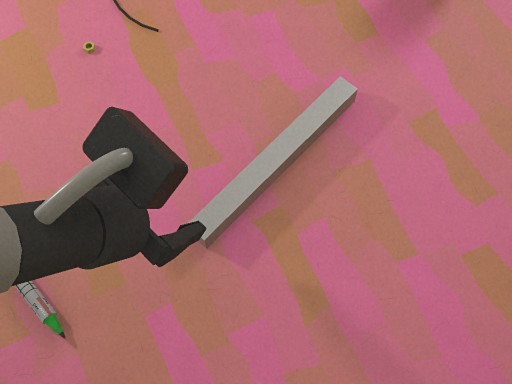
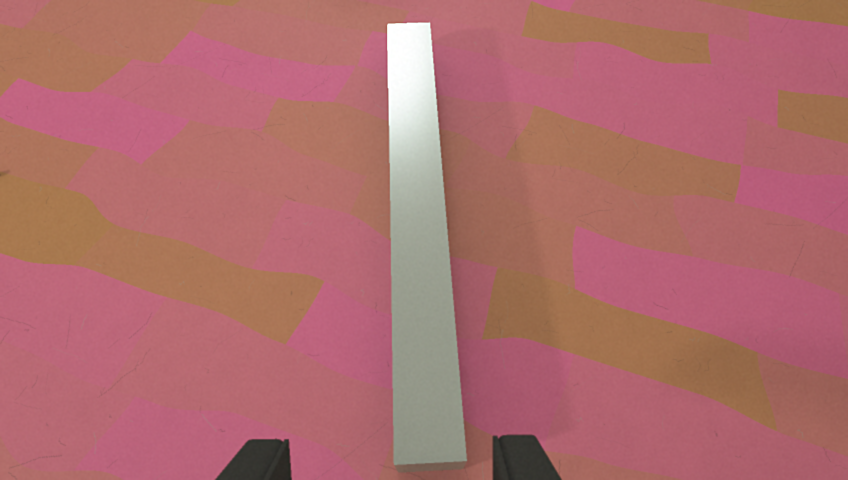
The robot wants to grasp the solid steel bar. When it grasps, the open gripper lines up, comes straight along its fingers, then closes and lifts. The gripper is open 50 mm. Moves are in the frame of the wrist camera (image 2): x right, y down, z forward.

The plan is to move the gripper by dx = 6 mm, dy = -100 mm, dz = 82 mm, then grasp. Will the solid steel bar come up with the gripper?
No.

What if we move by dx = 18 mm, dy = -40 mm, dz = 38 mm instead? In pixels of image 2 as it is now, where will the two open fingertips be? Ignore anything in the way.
(377, 291) and (530, 288)

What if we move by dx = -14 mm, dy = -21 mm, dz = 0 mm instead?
(236, 383) and (436, 380)
